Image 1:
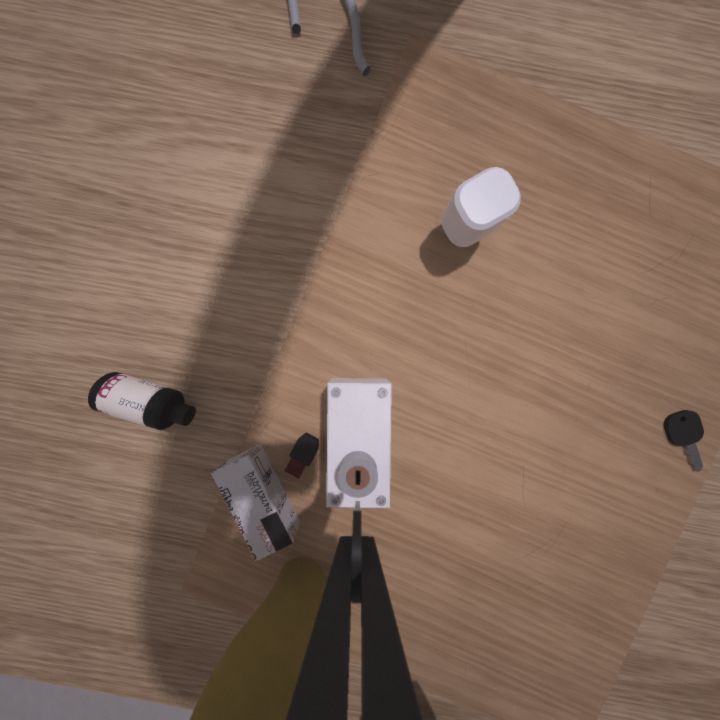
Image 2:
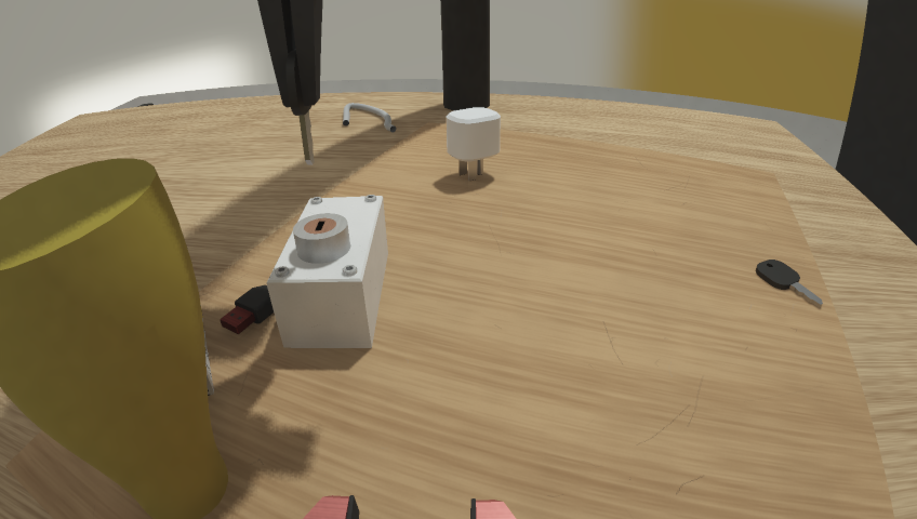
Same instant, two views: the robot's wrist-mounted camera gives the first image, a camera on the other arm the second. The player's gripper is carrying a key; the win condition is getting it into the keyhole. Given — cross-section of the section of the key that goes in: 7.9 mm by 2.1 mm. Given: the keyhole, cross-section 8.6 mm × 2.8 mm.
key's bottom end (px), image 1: [357, 503]
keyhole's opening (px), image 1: [357, 477]
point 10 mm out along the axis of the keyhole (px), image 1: [357, 485]
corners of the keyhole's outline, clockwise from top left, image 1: [355, 470], [360, 470], [360, 485], [355, 485]
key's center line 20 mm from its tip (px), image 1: [357, 529]
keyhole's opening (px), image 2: [320, 225]
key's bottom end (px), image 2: [310, 163]
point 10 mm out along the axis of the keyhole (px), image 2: [316, 204]
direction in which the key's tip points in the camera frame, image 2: [0.01, 0.85, 0.53]
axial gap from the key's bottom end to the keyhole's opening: 28 mm
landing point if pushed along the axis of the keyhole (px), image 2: [320, 225]
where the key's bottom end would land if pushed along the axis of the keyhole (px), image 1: [357, 477]
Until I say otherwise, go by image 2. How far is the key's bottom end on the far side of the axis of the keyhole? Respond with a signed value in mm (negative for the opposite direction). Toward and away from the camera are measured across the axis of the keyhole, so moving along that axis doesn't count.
0
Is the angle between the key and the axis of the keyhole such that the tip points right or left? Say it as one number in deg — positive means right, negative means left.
0
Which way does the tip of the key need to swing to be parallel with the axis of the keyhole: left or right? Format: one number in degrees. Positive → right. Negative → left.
0
